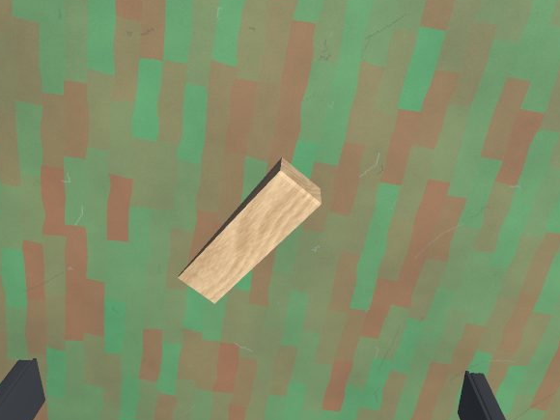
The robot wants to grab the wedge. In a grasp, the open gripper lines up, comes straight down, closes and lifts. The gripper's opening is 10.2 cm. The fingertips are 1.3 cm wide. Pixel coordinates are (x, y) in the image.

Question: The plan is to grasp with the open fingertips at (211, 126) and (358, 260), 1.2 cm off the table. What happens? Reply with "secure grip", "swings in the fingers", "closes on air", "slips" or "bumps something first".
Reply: secure grip
